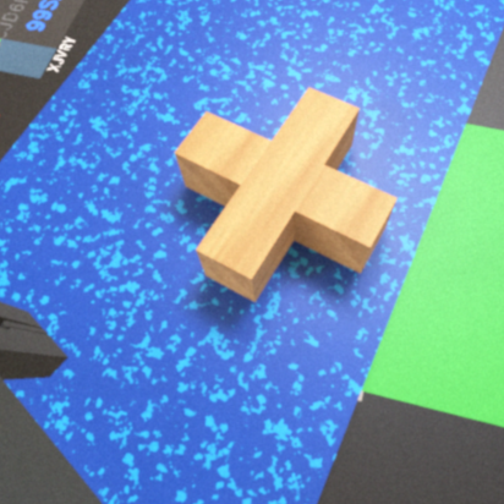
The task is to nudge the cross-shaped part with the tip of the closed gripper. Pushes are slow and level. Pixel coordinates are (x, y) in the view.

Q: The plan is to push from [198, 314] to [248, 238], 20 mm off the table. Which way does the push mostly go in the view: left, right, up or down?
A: up

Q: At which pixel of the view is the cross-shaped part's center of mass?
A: [282, 191]

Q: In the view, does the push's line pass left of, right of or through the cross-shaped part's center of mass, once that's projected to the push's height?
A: Through it

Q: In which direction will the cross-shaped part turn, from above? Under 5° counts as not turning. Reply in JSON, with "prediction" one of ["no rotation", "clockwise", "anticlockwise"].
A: {"prediction": "no rotation"}
